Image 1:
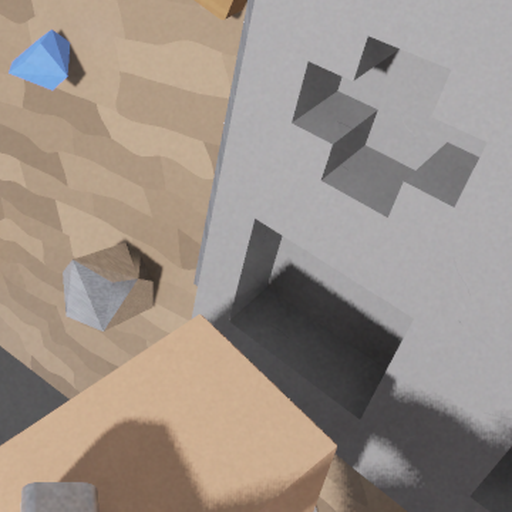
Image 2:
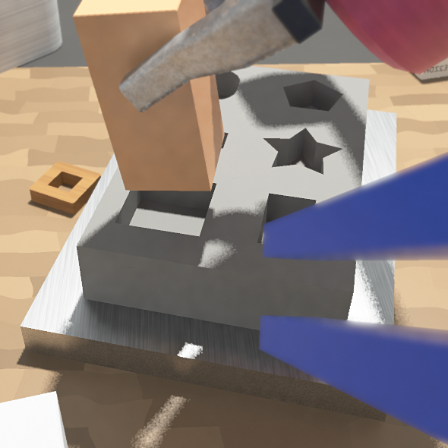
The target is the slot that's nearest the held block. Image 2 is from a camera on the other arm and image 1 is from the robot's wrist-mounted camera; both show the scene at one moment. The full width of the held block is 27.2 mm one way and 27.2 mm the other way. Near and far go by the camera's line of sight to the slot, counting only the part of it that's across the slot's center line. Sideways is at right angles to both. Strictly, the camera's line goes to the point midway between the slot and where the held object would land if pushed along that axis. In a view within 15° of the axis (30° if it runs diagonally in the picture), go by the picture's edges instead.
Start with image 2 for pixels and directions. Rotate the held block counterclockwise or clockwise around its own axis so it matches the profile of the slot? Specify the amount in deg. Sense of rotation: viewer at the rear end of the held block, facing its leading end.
clockwise, 2°
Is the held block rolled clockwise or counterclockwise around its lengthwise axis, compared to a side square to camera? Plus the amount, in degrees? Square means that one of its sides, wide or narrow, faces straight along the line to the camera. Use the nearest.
clockwise, 20°
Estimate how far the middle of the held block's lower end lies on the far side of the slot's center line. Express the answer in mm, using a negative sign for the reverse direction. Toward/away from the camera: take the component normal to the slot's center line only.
-4.7
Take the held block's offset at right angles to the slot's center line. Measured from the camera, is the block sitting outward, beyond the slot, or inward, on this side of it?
Inward
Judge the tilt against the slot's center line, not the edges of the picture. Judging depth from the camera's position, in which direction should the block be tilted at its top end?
Away from the camera's position
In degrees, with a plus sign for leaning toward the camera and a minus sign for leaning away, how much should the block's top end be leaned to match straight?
-3°
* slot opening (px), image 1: [308, 320]
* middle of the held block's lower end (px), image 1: [255, 419]
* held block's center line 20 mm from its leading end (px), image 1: [158, 493]
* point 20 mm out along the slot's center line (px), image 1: [238, 387]
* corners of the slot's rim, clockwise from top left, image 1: [254, 218], [413, 318], [360, 419], [228, 321]
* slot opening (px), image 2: [167, 202]
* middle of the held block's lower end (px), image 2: [176, 162]
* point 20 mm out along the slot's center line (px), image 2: [166, 155]
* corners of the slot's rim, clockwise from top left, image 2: [138, 172], [216, 183], [199, 236], [114, 222]
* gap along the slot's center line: 20.3 mm
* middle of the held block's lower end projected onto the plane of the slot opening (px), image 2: [177, 211]
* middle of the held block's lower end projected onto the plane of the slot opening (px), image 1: [324, 347]
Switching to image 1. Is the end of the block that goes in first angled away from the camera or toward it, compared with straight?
toward
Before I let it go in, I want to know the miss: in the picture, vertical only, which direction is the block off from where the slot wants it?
Down
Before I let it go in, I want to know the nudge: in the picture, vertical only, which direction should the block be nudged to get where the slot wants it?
Up
